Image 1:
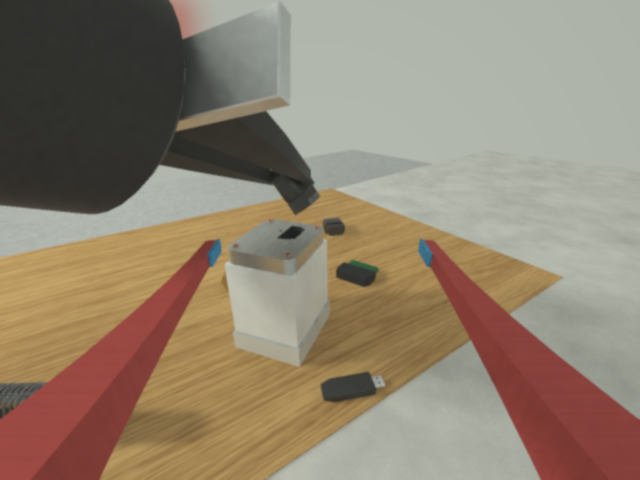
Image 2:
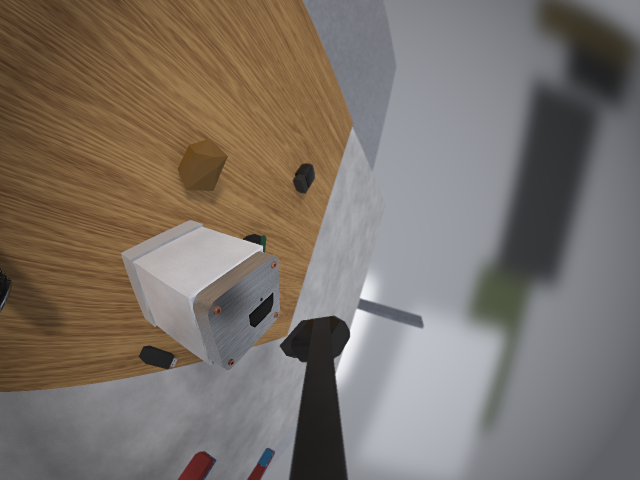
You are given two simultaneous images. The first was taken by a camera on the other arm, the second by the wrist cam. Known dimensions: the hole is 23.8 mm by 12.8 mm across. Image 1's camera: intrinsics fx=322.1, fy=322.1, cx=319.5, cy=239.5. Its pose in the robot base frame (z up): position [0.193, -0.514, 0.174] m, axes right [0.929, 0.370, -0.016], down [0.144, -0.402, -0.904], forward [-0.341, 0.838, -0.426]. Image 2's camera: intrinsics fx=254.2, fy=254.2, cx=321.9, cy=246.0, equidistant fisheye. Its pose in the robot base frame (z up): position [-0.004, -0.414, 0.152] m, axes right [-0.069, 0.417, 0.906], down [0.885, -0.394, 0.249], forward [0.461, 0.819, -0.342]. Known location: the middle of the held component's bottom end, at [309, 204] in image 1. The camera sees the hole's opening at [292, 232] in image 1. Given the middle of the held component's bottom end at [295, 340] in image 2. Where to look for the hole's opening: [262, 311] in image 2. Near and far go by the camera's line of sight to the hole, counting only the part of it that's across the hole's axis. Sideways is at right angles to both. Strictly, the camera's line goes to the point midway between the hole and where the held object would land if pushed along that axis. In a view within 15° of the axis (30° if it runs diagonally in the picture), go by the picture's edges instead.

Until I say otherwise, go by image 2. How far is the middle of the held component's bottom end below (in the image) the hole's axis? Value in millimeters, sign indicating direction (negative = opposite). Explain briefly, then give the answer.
Leading end at [295, 340], hole at [262, 311]
Gap along the axis ≈ 22.1 mm
Pushed straight in, it lands at [264, 326]
Its miss has a component of 13.1 px toward the bottom of the picture
Scale that way ≈ 1.65 px/mm
Offset = 13.1 / 1.65 = 7.9 mm
Final answer: 7.9

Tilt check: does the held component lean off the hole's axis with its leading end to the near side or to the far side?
far side

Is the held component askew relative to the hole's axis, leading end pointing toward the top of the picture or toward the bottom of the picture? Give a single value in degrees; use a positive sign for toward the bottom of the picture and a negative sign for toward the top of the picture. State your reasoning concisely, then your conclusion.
Leading end at [295, 340]
30 mm back along its center line: [337, 338]
If it were straight, that would be at [343, 359]
The difference has a component of 17.8 px toward the top of the picture
At about 1.86 px/mm, that's 17.8 / 1.86 = 9.6 mm
Its tail end leans asin(9.6 / 30) = 19° that way, so its leading end points toward the bottom of the picture
Final answer: 19

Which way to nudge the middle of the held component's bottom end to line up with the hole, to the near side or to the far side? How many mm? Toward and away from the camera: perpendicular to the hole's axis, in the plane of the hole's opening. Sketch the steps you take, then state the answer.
Image 2: leading end at [295, 340], hole at [262, 311]
Image 1: leading end at [309, 204], hole at [292, 232]
Let g be the gap along the axis, d the offset away from image 2's camera, and s the offset downward in image 2
s ≈ 8.0 mm
In image 2 it looks 24.5 mm out along the axis: 0.88 g + 0.47 d - 0.01 s = 24.5
In image 1 it looks 12.2 mm across the axis (right is positive): 0.98 d + 0.2 s = 12.2
Solving: g = 22.2 mm, d = 10.8 mm
Final answer: near side, 10.8 mm
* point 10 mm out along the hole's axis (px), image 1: [291, 219]
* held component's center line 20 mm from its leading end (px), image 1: [291, 179]
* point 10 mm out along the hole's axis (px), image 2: [276, 317]
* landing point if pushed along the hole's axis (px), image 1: [310, 235]
